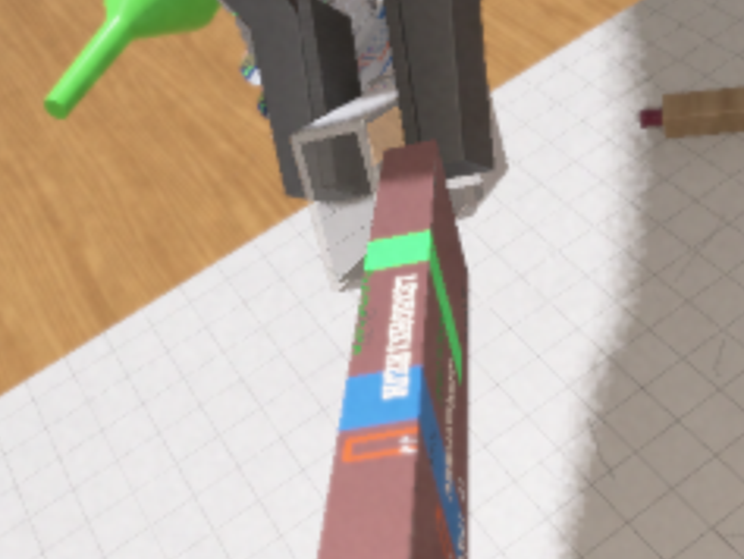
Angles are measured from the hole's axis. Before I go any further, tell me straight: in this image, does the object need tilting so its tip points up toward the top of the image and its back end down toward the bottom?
No
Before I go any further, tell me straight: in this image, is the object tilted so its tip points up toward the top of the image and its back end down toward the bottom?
Yes
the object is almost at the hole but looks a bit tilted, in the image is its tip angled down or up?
its tip is angled up.
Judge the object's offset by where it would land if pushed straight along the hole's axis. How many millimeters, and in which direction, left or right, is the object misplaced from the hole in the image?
14.3 mm, right
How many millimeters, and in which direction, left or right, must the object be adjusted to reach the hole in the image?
14.3 mm, left
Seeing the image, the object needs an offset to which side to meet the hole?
The left
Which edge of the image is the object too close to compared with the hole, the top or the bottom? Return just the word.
top
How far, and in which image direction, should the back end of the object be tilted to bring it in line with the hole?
12.3° to the left
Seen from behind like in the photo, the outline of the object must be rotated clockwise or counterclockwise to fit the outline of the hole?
counterclockwise
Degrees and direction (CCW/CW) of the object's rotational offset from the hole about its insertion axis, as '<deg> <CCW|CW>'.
3.2 CW
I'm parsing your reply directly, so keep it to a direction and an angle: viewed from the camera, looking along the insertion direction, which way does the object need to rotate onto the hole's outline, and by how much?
counterclockwise 3.2°
